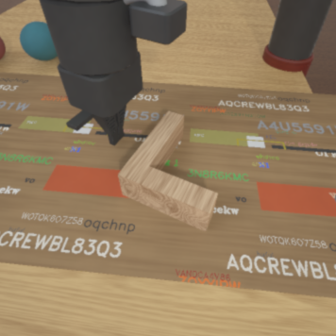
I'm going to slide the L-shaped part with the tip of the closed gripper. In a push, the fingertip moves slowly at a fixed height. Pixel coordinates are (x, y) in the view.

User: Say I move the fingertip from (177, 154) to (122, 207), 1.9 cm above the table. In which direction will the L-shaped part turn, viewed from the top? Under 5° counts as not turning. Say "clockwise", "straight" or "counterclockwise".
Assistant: straight
